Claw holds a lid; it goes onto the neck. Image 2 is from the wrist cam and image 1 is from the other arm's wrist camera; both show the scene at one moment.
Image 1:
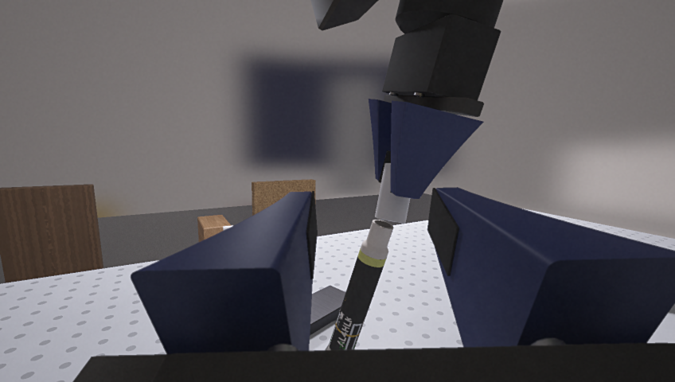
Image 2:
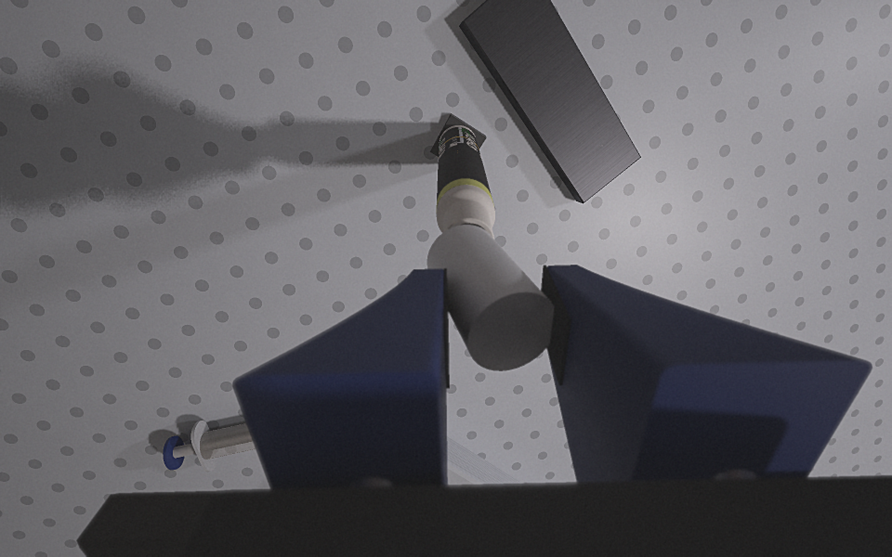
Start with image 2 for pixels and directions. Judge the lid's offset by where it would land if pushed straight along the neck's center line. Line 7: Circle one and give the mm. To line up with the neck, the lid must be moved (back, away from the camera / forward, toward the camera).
Forward, toward the camera, 2.2 mm
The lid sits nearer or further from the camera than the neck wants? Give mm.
Further, 2.2 mm.
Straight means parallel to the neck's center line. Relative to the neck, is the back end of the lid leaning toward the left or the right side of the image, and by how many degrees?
Toward the right side, 16 degrees
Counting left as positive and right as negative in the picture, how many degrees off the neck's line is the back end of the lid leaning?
-16°
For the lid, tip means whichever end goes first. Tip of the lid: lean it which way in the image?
Right
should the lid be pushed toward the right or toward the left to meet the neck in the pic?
toward the right
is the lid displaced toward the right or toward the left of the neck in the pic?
toward the left
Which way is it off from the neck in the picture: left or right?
Left
